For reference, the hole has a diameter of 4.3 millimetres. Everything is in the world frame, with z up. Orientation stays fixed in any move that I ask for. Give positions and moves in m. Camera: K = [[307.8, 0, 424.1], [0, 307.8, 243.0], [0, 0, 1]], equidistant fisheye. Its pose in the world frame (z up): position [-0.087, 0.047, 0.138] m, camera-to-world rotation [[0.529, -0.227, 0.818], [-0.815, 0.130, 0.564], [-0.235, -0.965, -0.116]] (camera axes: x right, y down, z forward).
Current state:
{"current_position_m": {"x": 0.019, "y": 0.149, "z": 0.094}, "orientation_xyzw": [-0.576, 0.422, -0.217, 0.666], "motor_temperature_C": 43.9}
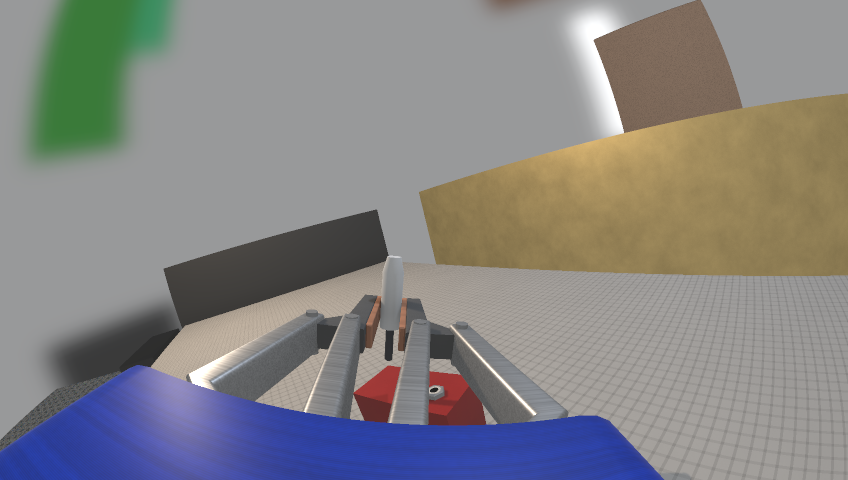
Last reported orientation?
[-0.576, 0.422, -0.217, 0.666]

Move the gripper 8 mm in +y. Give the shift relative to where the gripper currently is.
{"x": 0.000, "y": 0.008, "z": 0.000}
